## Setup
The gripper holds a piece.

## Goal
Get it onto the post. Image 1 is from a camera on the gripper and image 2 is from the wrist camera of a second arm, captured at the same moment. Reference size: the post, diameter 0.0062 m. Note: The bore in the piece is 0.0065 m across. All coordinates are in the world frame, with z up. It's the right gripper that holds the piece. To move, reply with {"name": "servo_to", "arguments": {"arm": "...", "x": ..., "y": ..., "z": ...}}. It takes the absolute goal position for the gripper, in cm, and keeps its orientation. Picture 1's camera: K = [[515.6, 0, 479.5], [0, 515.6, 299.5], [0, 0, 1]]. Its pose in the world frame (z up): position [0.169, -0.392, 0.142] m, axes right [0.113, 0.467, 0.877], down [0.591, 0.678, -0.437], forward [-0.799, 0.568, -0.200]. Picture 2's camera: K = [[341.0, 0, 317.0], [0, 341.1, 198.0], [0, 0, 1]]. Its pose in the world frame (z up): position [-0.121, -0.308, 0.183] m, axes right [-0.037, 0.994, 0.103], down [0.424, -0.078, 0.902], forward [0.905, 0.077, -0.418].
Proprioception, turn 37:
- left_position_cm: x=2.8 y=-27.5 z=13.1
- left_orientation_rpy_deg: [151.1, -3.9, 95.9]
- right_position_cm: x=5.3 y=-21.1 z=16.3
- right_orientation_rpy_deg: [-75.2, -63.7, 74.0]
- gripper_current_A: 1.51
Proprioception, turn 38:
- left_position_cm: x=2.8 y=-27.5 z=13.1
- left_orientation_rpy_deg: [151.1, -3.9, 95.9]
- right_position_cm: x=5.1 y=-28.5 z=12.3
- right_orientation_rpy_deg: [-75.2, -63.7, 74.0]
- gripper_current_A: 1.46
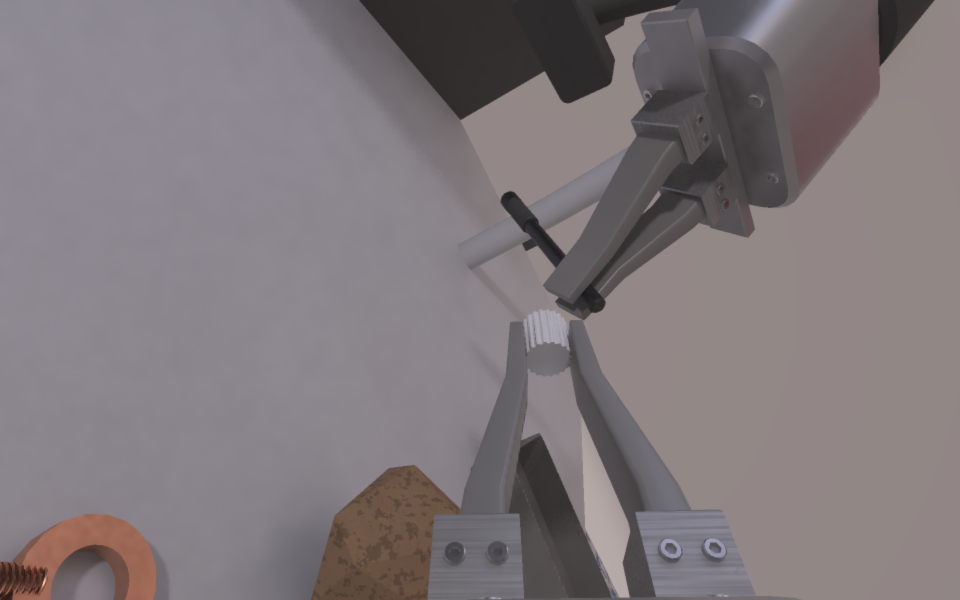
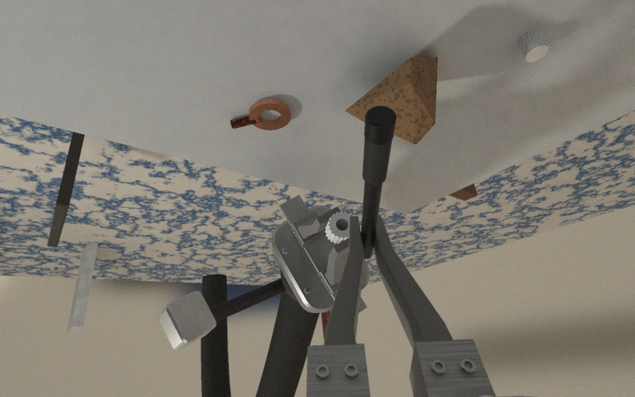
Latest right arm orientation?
[-75.2, -63.7, 74.0]
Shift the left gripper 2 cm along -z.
{"name": "servo_to", "arguments": {"arm": "left", "x": 2.8, "y": -27.5, "z": 11.1}}
